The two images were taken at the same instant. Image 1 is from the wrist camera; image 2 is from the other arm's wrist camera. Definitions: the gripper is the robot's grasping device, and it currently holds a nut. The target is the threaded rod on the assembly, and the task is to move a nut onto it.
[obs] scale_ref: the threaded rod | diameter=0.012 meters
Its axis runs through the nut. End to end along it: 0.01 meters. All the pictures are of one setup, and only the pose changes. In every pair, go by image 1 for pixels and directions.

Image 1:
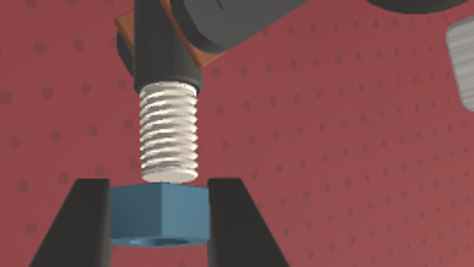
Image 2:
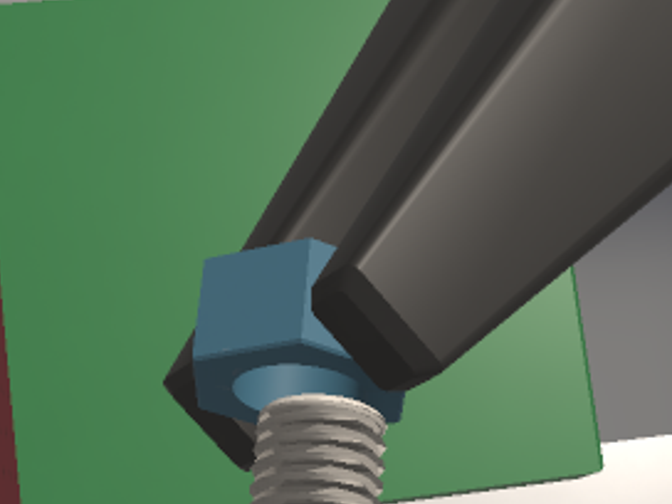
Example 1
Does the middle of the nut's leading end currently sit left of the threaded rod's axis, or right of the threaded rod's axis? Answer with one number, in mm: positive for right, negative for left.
-2.1
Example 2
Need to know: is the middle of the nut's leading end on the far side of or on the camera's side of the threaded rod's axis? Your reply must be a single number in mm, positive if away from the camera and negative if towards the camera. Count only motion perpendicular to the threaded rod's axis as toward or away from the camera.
1.3
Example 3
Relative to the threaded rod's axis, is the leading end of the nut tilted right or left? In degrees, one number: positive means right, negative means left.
0.0
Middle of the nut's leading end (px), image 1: (159, 192)
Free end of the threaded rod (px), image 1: (169, 177)
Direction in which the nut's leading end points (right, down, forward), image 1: [-0.01, -0.99, 0.12]

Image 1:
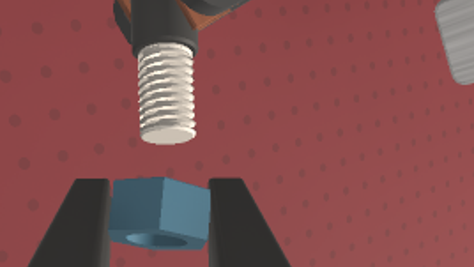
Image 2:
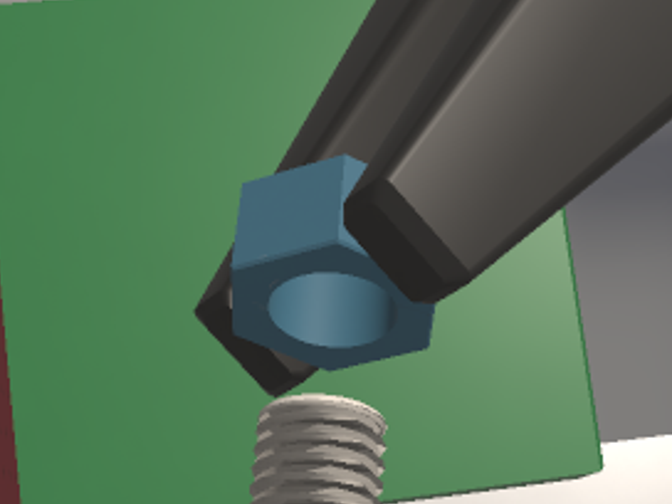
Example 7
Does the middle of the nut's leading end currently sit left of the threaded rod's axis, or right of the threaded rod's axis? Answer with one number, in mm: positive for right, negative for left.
-1.6
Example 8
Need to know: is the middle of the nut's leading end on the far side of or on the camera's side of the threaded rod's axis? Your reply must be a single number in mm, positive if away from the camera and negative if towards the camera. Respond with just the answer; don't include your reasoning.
-1.2
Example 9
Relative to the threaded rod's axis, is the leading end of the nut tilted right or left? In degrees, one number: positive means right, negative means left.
6.8
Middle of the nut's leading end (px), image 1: (161, 192)
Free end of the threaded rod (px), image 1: (167, 136)
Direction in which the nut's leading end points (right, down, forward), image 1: [0.09, -0.97, 0.21]
